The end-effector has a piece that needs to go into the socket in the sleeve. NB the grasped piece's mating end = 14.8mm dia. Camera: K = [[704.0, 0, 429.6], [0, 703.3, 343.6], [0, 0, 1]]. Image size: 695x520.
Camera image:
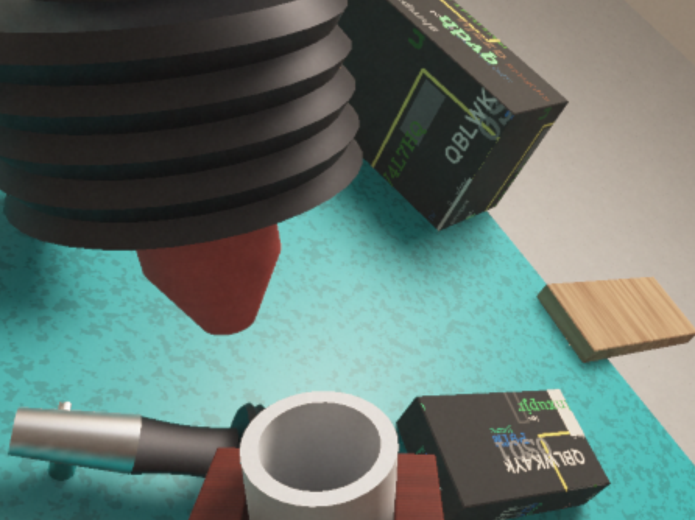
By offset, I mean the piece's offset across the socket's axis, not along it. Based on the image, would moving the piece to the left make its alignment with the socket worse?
Yes
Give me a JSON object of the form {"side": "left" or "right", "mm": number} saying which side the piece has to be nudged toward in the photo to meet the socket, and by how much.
{"side": "right", "mm": 9}
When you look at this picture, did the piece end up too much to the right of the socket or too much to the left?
left
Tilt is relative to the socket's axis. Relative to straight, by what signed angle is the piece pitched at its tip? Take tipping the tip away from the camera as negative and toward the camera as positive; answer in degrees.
+4°
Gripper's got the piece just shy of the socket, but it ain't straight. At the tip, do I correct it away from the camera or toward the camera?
Away
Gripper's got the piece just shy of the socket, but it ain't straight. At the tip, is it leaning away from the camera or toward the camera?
Toward
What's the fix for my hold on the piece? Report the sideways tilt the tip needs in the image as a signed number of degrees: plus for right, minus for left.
-5°
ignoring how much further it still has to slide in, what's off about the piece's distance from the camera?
it's too far
